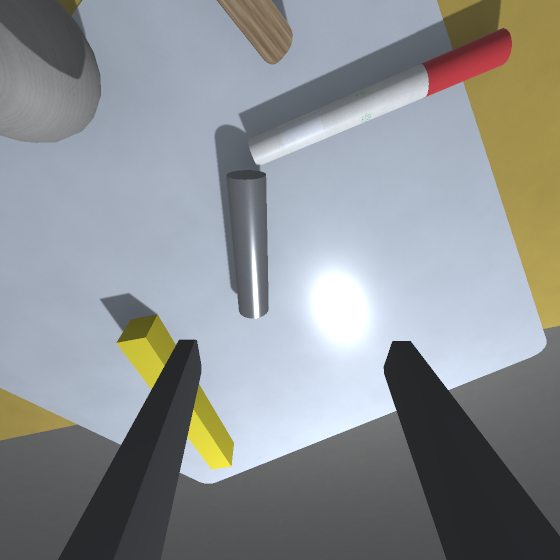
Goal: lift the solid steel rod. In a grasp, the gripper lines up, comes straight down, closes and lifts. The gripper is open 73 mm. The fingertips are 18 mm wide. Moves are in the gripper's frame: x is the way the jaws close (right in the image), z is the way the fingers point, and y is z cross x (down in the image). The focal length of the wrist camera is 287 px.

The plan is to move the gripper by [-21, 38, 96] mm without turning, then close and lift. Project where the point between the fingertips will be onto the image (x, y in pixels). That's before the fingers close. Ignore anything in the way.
[254, 289]

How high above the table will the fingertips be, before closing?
23 mm

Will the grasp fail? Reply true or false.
true
